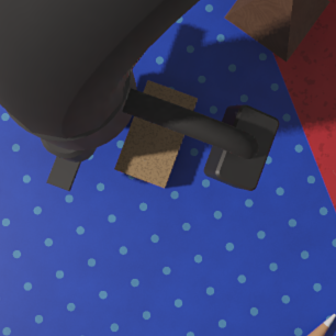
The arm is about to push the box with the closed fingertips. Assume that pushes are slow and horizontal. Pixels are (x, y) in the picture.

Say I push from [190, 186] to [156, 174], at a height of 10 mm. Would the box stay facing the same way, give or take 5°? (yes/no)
no
